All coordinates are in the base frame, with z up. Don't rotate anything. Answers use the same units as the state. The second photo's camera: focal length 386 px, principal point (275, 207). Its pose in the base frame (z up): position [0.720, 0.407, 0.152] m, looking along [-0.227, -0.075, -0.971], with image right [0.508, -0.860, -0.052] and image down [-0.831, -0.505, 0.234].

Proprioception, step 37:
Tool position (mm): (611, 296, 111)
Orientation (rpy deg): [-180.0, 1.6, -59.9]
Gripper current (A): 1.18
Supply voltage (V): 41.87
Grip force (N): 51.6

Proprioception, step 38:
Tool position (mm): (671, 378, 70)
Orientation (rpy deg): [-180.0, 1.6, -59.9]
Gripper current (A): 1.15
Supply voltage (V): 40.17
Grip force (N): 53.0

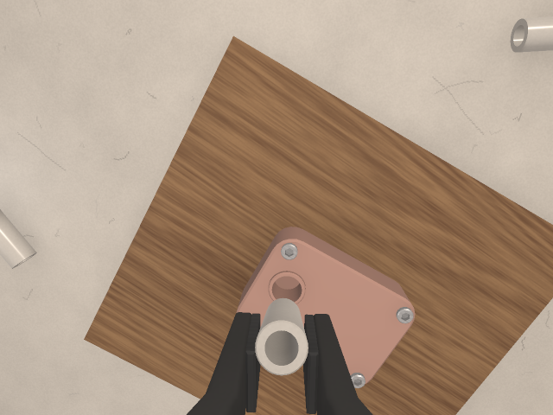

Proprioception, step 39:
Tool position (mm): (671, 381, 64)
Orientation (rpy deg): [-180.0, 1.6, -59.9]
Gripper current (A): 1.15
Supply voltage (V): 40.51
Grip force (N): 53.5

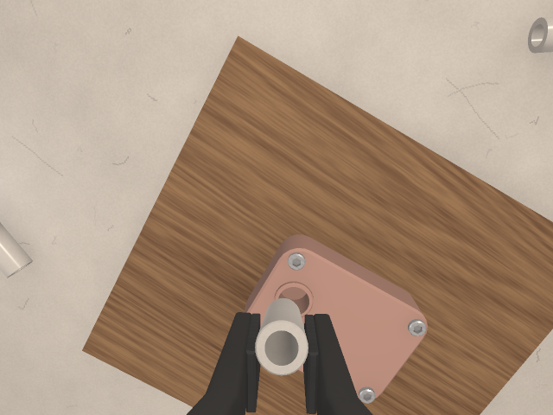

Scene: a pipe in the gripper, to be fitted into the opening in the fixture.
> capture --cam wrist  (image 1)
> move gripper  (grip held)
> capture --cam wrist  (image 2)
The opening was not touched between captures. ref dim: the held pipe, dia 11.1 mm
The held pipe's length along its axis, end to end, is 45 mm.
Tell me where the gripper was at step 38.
(671, 378, 70)
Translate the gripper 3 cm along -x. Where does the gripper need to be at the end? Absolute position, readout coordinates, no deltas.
(641, 381, 64)
